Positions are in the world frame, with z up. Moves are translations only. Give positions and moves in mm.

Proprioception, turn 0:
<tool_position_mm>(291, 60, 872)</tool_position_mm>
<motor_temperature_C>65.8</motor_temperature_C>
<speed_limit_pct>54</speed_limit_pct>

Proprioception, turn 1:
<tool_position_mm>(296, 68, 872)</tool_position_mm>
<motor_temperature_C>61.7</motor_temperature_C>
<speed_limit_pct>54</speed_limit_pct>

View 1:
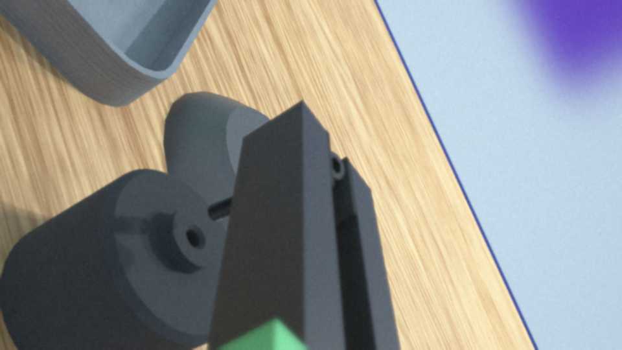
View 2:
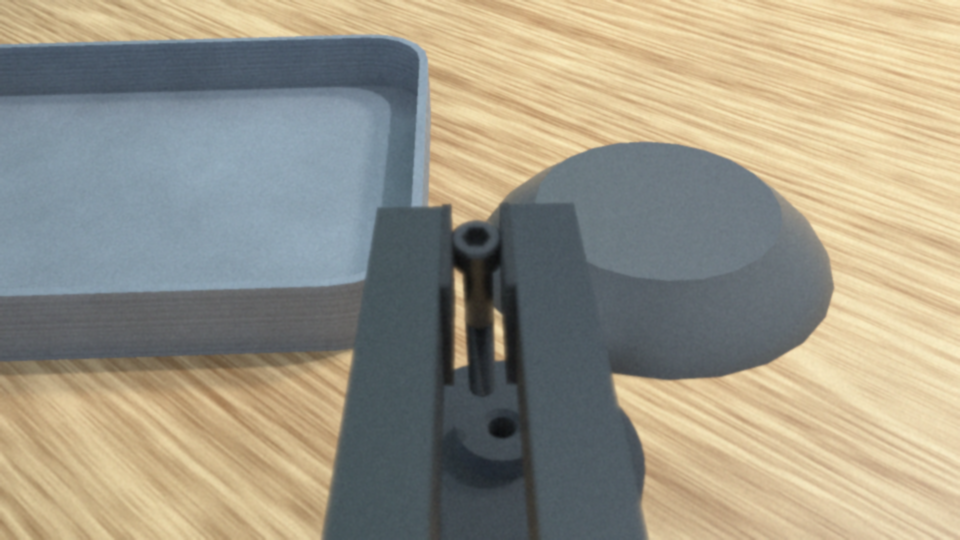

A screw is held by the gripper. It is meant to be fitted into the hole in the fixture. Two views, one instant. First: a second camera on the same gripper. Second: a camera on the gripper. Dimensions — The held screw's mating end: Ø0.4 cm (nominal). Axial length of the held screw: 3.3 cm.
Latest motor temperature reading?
61.7 C

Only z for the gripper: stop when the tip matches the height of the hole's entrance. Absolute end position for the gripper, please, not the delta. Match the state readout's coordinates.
(296, 68, 864)

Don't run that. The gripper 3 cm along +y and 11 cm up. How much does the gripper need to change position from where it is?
(0, 30, 110)
